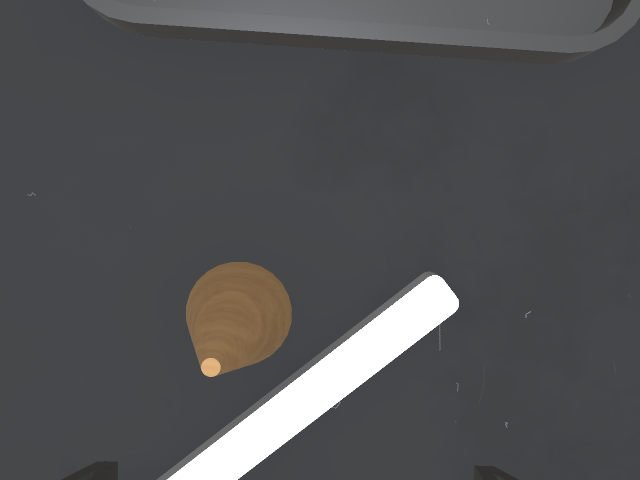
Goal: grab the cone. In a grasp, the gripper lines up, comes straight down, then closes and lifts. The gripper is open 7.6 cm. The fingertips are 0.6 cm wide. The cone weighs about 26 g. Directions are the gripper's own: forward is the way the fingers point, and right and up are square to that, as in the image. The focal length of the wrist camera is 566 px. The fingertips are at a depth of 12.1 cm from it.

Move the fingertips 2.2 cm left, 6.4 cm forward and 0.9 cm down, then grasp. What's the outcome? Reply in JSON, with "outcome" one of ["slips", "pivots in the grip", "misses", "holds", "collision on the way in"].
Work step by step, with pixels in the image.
Open fingertips: (115, 402) and (348, 405)
Their height above the table: 5.6 cm
Way in: clear.
Between the pads: nothing. They close 0.7 cm to the side of it.
Answer: {"outcome": "misses"}

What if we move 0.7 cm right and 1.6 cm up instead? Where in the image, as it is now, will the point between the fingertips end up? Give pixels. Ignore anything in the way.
(331, 402)

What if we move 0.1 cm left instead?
(292, 476)
